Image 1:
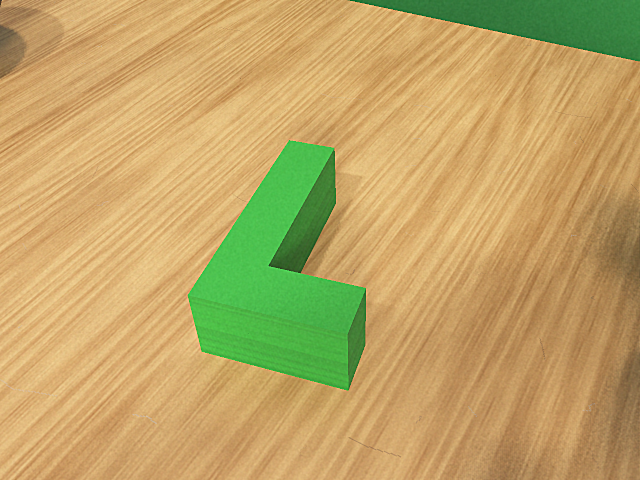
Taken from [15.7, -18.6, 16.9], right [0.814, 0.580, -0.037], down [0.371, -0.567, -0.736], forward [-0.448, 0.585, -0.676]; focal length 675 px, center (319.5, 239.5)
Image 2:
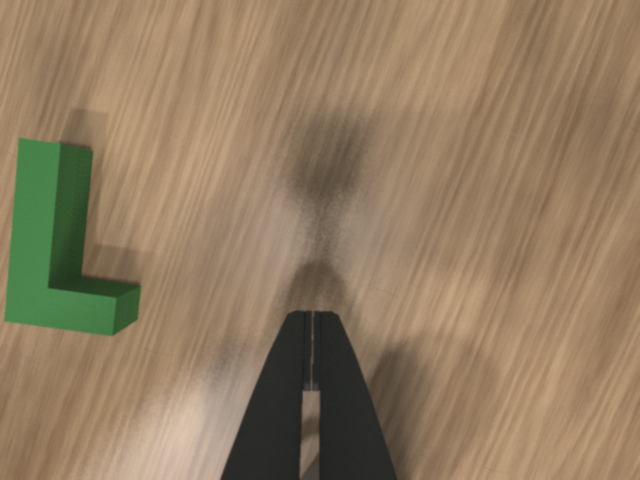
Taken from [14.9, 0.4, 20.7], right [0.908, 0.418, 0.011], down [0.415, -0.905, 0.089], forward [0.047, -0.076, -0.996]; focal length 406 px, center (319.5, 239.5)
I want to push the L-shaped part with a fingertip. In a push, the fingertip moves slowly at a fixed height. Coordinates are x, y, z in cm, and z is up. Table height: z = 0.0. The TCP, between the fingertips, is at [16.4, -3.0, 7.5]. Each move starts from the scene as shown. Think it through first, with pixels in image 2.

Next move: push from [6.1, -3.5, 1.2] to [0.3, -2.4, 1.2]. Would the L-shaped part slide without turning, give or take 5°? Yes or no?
Center of mass: [63, 252]
Path: [110, 201] to [3, 127]
Looking along the push, its line passes 3.3 cm right of the center of mass.
Pushing on the right turns it counterclockwise.
Answer: No

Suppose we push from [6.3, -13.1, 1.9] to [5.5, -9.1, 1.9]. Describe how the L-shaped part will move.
Center of mass: [63, 252]
Path: [32, 385] to [47, 303]
The line of the push goes through the center of mass.
That leaves almost no lever to turn it.
Answer: It slides along with almost no turn.

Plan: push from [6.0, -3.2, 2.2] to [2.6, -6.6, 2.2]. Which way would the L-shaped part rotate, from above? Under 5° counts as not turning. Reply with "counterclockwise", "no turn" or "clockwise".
Center of mass: [63, 252]
Path: [101, 194] to [2, 230]
Looking along the push, its line passes 1.7 cm right of the center of mass.
Pushing on the right turns it counterclockwise.
Answer: counterclockwise

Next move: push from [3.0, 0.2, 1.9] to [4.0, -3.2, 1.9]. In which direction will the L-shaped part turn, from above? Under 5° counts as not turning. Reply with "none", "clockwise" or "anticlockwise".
Center of mass: [63, 252]
Path: [69, 96] to [62, 175]
The line of the push goes through the center of mass.
That leaves almost no lever to turn it.
Answer: none
